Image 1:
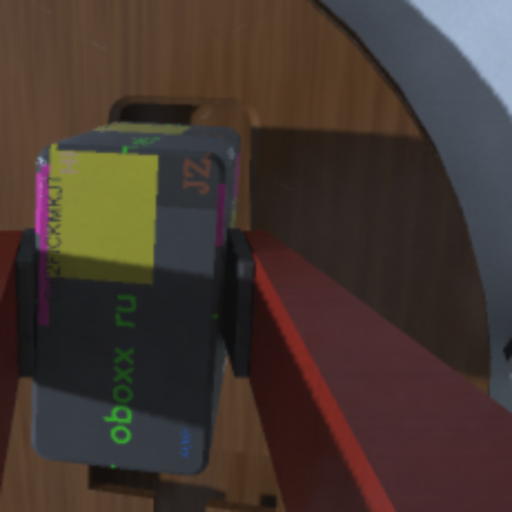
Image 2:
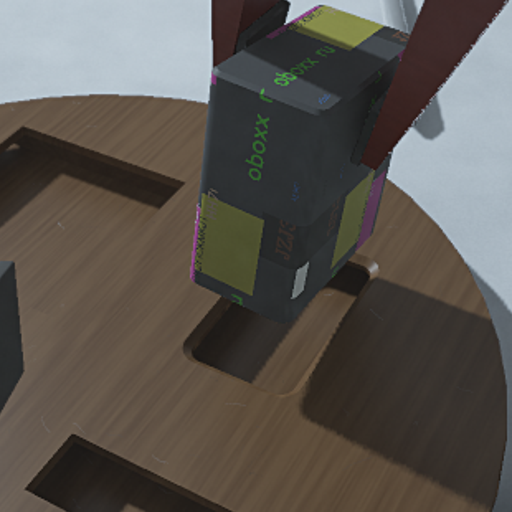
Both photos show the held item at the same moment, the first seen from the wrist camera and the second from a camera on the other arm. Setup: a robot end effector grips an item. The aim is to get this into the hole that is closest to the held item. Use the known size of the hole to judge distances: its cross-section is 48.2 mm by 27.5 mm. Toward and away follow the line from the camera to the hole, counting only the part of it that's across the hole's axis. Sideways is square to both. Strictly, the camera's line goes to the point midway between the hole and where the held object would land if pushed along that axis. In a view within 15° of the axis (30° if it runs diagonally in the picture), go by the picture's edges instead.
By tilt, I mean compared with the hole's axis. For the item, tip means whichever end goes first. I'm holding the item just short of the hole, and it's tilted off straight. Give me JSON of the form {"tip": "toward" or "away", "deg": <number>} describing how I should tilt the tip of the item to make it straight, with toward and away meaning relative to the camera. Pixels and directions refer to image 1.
{"tip": "toward", "deg": 11}
